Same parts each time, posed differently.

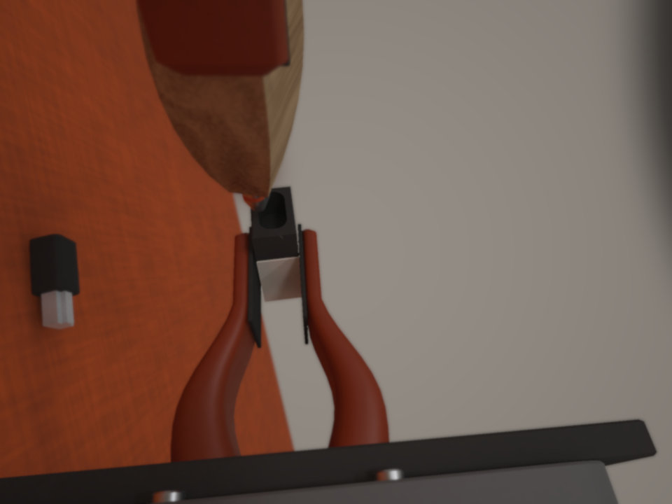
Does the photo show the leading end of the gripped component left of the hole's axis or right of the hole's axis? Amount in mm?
left, 2.0 mm
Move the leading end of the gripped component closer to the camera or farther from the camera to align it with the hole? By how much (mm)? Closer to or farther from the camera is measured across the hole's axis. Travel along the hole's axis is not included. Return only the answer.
0.0 mm
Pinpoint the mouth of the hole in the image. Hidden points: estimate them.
(271, 209)
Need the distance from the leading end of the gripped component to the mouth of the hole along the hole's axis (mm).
2.9 mm

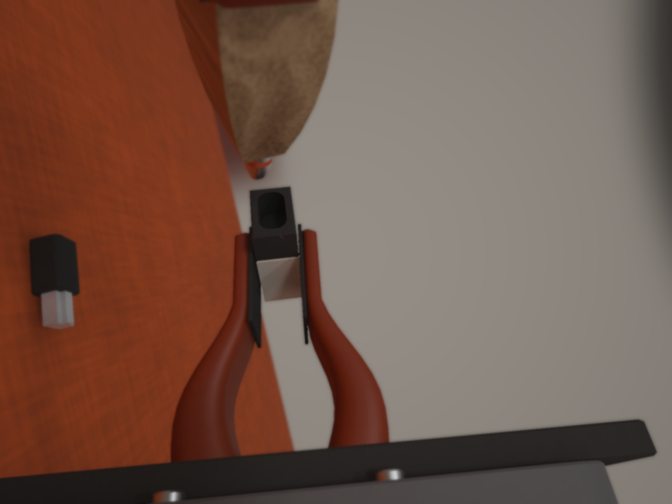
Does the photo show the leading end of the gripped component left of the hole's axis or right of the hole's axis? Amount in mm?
left, 2.2 mm
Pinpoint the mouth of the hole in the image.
(271, 209)
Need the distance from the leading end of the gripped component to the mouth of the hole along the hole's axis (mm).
11.3 mm

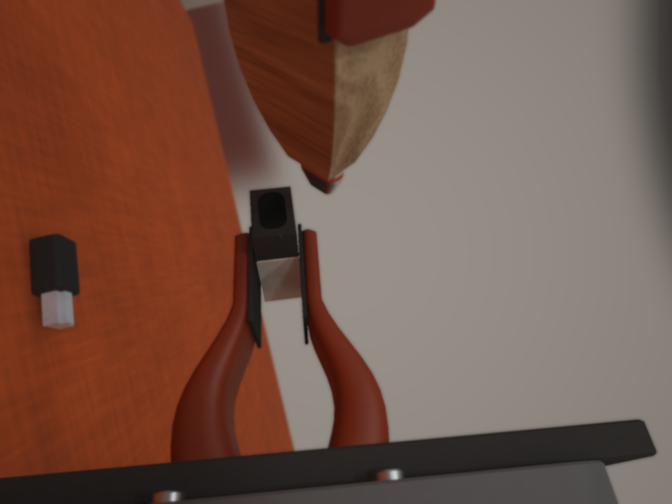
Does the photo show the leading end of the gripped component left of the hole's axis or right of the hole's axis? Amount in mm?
right, 10.8 mm
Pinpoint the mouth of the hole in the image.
(271, 209)
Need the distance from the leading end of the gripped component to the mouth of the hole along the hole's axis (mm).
5.7 mm

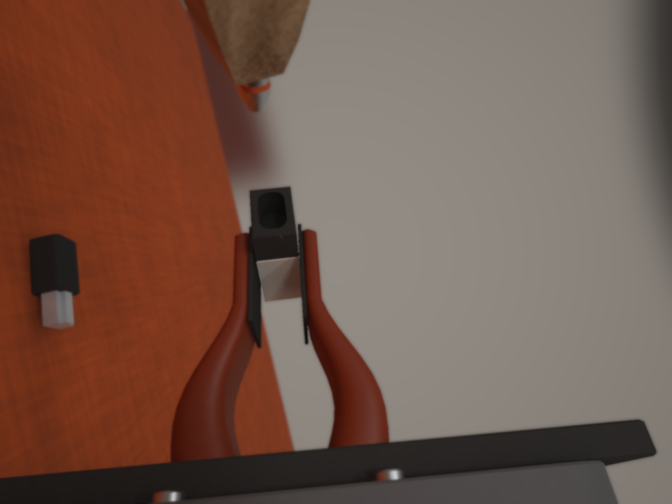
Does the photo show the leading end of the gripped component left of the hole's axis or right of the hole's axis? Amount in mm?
left, 0.6 mm
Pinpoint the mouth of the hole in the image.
(271, 209)
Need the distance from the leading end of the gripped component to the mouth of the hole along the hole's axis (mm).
25.4 mm

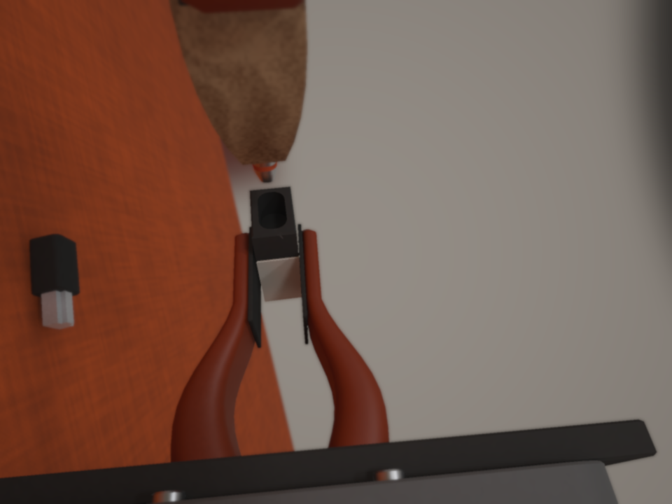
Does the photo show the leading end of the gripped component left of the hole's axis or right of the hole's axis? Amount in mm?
0.0 mm
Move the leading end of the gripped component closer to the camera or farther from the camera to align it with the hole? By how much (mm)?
0.0 mm
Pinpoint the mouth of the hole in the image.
(271, 209)
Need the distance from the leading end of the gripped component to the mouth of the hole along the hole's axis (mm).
10.1 mm
